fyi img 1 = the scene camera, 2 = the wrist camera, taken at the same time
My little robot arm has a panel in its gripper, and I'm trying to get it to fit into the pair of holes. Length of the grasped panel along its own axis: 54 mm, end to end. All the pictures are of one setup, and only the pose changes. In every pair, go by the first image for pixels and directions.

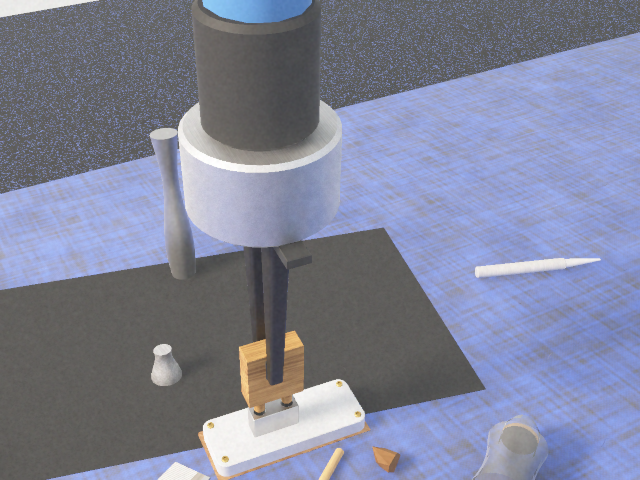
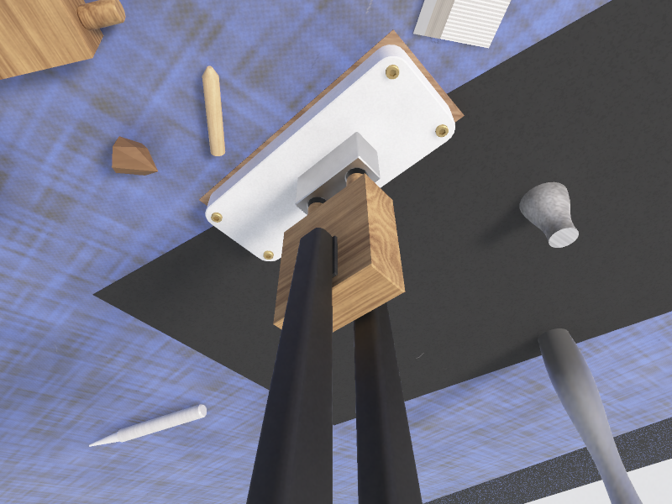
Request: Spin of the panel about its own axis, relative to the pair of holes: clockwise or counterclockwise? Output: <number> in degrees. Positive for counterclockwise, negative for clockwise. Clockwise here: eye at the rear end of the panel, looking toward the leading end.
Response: 0
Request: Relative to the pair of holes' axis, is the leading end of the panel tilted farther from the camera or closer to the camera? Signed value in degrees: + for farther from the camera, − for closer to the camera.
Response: 0
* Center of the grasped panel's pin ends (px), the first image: x=273, y=404
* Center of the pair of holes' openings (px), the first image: x=273, y=406
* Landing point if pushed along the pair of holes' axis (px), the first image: x=273, y=406

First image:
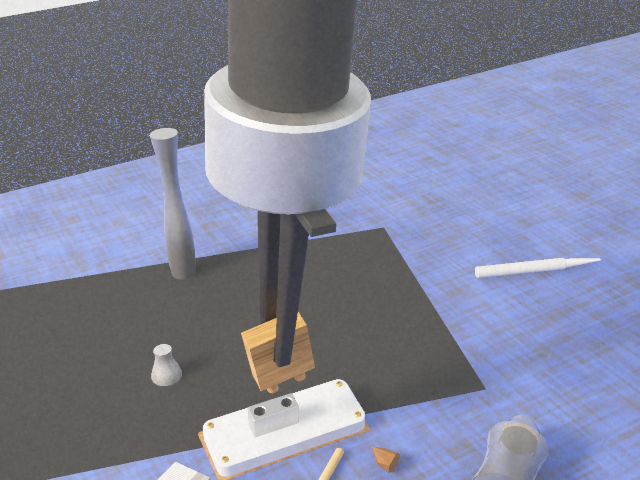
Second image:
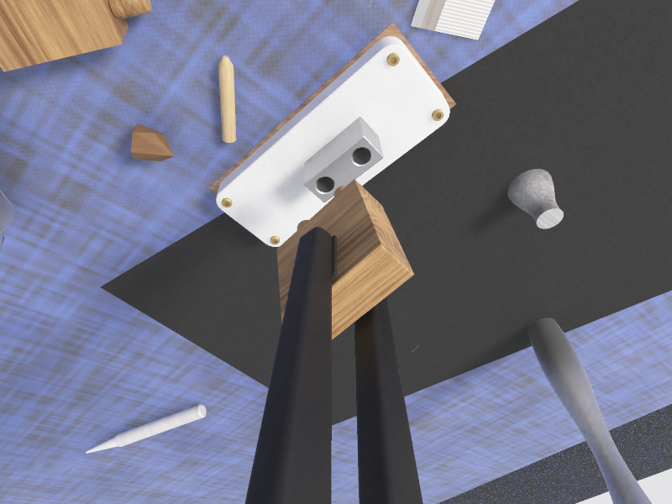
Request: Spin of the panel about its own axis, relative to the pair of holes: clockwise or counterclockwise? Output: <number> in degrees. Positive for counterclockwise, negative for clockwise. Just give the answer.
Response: 1
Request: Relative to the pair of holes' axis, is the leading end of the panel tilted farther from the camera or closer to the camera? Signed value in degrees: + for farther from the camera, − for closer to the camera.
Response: 5
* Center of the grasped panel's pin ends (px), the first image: x=286, y=383
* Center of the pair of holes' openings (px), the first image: x=273, y=406
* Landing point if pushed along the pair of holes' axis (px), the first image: x=286, y=404

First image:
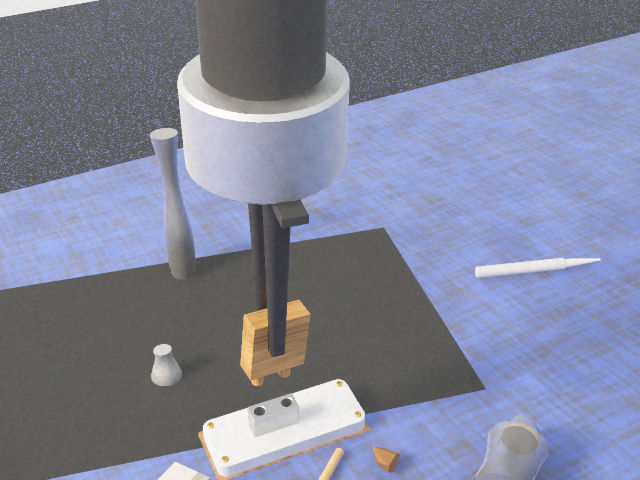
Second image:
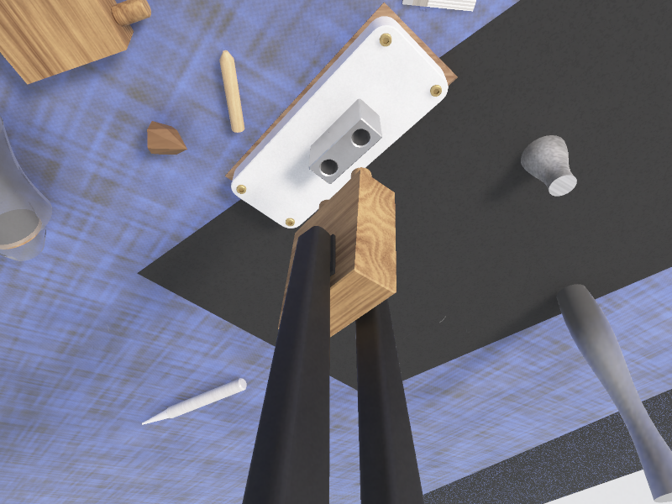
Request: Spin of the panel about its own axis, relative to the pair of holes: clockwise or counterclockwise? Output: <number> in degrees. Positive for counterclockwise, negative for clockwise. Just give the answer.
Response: 5
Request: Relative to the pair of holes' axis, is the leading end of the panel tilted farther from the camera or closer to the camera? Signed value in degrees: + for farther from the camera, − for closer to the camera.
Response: -2
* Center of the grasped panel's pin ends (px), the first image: x=270, y=378
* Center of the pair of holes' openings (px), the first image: x=273, y=406
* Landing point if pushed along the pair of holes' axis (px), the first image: x=271, y=409

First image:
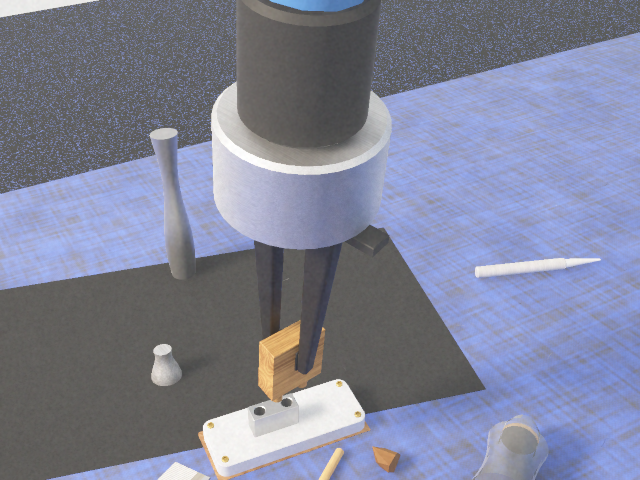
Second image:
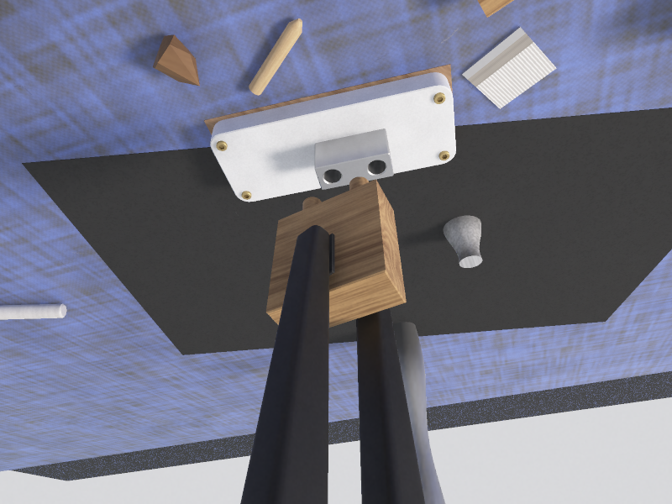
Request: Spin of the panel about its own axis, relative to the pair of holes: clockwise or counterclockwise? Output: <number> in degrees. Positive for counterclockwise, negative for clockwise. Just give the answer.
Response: 14
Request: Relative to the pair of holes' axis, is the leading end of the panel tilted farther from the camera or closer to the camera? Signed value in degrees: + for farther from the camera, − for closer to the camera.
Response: 6
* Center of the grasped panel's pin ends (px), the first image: x=289, y=391
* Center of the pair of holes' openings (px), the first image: x=273, y=406
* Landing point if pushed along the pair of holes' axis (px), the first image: x=289, y=419

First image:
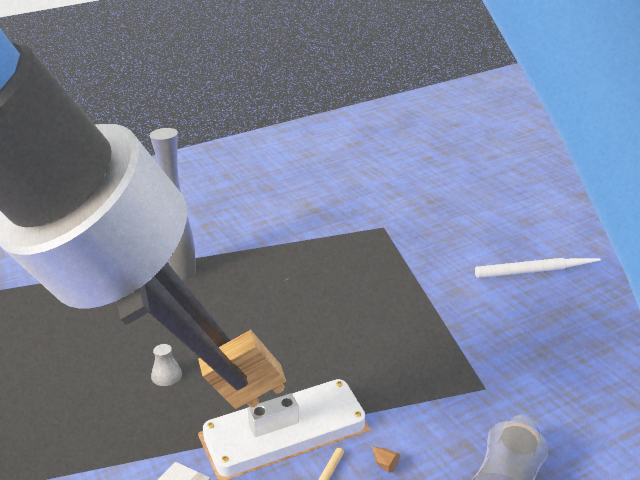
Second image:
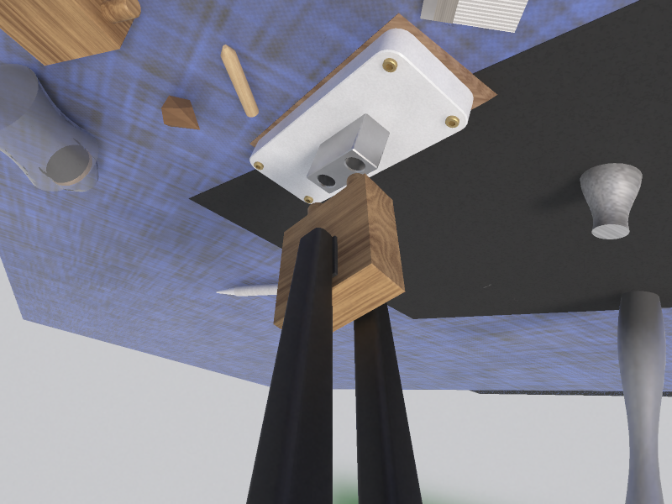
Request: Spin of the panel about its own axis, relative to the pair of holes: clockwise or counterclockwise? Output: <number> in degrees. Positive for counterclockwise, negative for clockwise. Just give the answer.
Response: -8
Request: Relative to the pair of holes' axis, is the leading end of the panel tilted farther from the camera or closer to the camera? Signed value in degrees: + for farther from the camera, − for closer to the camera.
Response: 8
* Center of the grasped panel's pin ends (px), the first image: x=266, y=396
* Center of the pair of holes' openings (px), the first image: x=273, y=406
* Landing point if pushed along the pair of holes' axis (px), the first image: x=267, y=408

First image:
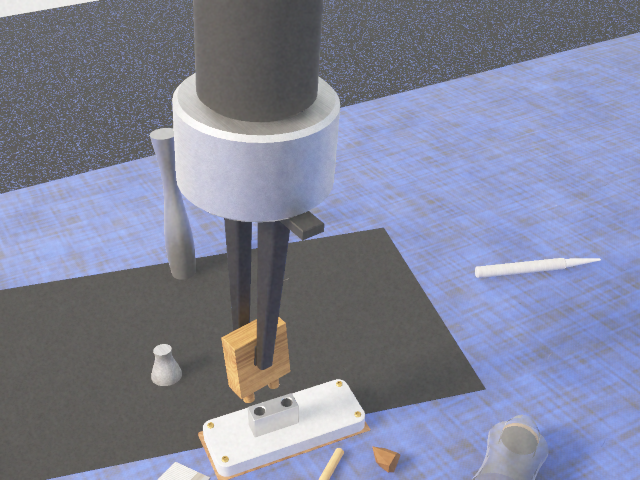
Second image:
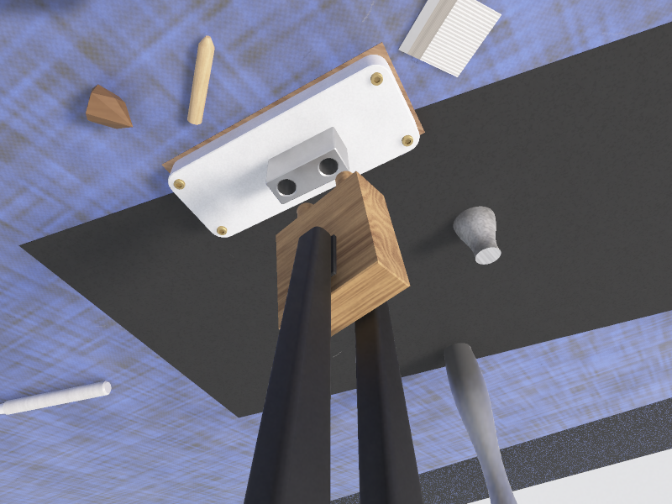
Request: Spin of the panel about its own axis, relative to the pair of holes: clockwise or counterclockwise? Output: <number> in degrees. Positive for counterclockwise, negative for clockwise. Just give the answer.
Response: 14
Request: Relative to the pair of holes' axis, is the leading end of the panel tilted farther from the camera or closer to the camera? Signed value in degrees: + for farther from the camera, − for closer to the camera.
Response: -2
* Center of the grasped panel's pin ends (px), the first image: x=261, y=392
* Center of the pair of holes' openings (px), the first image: x=273, y=406
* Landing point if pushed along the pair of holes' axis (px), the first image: x=262, y=410
